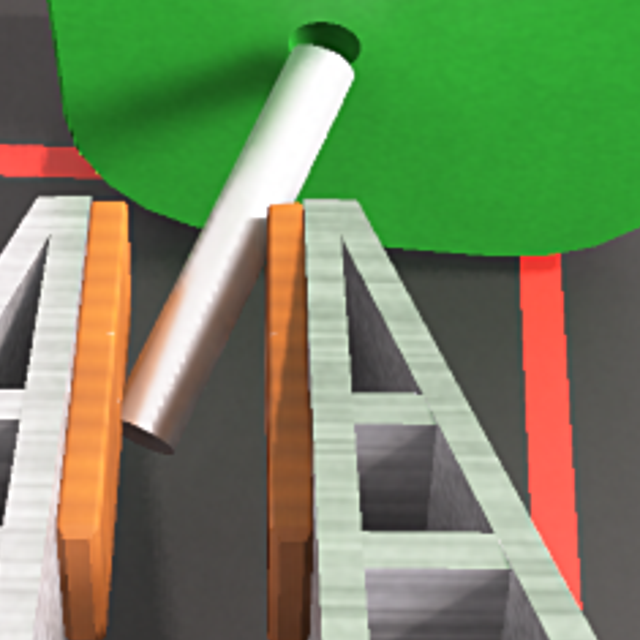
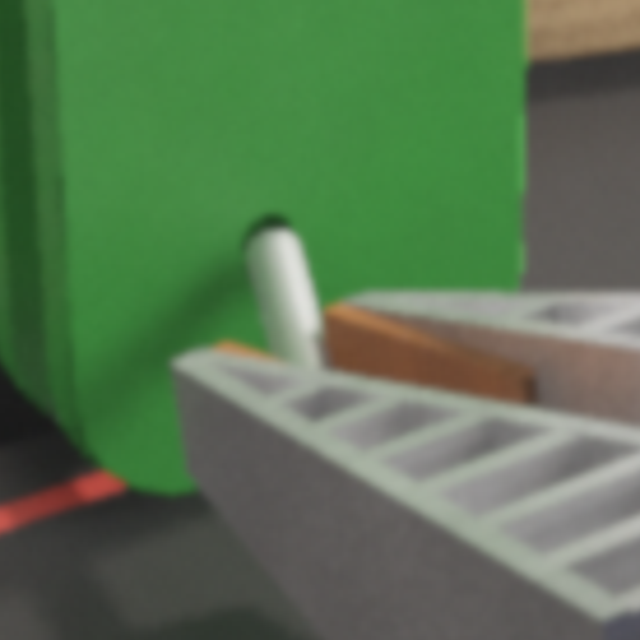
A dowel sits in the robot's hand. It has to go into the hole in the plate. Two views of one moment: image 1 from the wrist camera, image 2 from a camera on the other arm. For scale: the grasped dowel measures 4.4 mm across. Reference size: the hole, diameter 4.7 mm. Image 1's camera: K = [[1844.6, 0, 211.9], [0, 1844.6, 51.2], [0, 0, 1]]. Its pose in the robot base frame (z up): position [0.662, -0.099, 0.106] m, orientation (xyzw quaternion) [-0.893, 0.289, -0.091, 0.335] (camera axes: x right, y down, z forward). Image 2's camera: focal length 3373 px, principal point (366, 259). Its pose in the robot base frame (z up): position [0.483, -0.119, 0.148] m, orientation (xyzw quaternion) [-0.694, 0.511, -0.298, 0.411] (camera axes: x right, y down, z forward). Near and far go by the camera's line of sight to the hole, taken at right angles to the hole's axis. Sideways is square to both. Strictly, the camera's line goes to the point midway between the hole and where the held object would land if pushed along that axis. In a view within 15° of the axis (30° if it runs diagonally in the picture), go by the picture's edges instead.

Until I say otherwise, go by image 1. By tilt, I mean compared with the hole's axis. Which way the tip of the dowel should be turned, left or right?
It should be turned to the left.
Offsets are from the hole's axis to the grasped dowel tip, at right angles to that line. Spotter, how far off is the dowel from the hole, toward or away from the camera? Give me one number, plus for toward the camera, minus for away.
-0.7 mm
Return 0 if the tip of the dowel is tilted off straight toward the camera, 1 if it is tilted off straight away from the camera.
0
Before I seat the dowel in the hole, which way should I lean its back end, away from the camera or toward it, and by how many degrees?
Toward the camera, by 13 degrees.
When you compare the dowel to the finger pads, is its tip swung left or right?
Right
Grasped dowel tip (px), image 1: (322, 64)
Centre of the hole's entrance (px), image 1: (324, 46)
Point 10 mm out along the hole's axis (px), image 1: (311, 169)
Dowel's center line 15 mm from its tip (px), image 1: (225, 263)
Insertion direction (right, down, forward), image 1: [0.12, -0.76, 0.64]
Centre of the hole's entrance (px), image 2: (267, 239)
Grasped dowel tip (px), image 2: (272, 251)
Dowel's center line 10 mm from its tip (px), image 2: (294, 332)
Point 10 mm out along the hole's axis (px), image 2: (327, 291)
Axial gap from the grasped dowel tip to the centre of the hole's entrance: 1.0 mm
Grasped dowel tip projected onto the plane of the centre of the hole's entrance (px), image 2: (266, 246)
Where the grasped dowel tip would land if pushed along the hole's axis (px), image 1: (324, 53)
